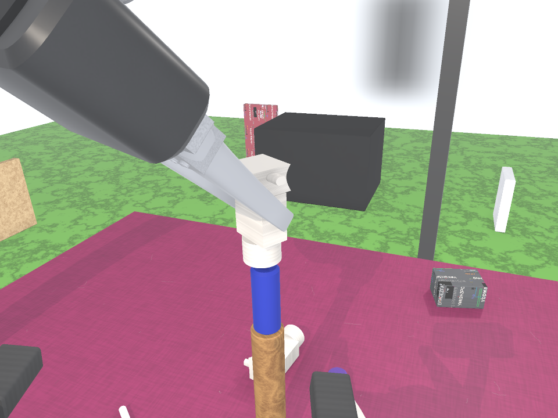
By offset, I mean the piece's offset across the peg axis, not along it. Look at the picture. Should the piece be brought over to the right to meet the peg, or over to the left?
right
